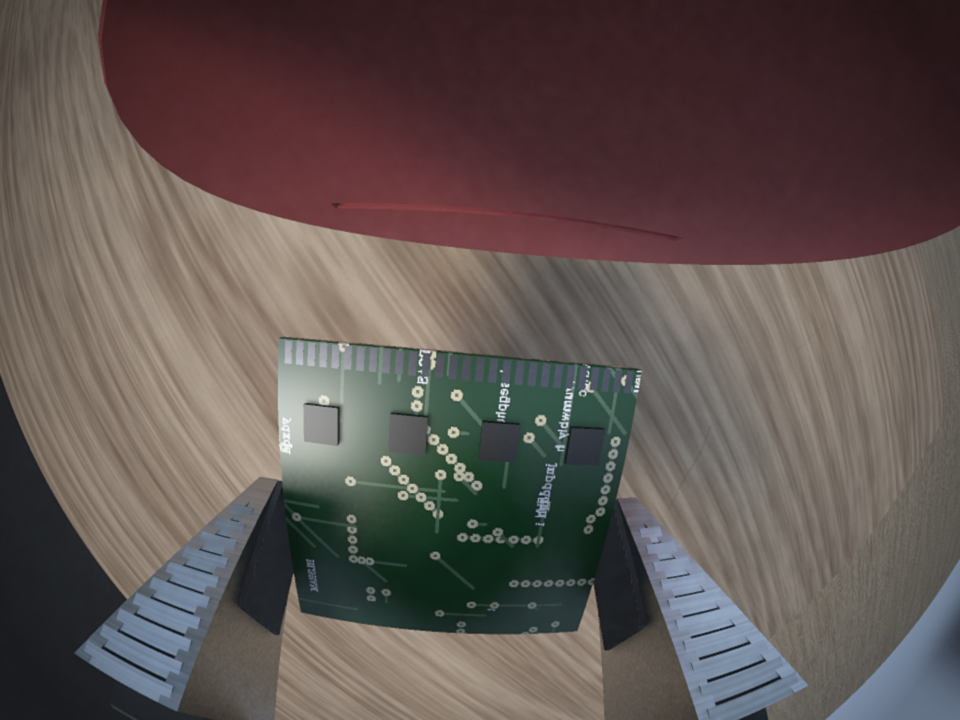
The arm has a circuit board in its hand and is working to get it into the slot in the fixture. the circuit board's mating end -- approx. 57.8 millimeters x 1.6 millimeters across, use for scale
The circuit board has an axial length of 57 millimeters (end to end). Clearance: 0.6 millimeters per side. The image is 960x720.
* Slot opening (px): (516, 214)
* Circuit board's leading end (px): (461, 352)
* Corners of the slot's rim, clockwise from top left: (333, 203), (681, 237), (673, 240), (338, 208)
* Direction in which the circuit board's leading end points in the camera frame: [0.10, -0.98, -0.14]
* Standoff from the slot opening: 22.5 mm
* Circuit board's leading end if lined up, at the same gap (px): (506, 353)
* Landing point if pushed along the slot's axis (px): (472, 204)
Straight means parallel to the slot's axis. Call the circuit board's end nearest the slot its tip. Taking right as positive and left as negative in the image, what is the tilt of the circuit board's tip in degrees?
2°
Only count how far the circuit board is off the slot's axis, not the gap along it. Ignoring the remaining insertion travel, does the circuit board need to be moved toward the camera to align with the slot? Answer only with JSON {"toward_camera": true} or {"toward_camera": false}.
{"toward_camera": false}
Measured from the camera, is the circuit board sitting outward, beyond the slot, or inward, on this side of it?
Inward
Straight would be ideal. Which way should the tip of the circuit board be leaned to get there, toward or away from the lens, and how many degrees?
Away from the lens, 2°
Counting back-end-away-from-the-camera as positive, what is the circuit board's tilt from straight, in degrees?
2 degrees
